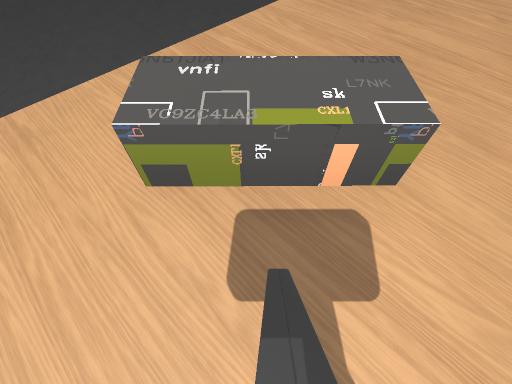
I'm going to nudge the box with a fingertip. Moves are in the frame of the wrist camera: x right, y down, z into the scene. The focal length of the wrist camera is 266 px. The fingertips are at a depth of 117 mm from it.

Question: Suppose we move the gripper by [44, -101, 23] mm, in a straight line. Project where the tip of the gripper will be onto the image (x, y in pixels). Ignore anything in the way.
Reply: [357, 68]

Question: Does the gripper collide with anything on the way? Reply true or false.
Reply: true

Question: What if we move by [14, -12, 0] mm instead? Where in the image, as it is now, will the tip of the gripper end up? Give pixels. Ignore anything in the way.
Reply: [309, 248]

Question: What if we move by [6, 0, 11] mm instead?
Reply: [287, 267]

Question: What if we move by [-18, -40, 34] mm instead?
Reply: [241, 186]
